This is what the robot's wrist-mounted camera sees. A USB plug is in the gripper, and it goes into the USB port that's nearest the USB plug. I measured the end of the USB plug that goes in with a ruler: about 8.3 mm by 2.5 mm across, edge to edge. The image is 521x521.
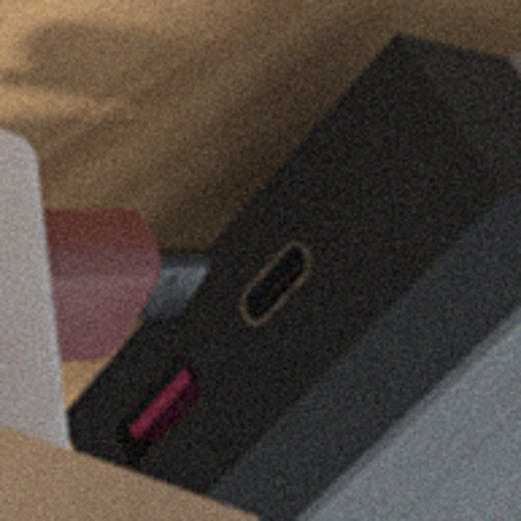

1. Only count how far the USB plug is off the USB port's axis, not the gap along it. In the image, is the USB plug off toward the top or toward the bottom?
Bottom
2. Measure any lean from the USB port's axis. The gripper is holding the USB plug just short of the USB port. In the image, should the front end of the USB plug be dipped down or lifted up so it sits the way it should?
down
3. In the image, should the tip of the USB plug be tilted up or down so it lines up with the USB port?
down
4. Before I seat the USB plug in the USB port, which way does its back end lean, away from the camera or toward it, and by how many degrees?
Away from the camera, by 8 degrees.
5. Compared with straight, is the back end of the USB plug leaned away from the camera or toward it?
Away from the camera
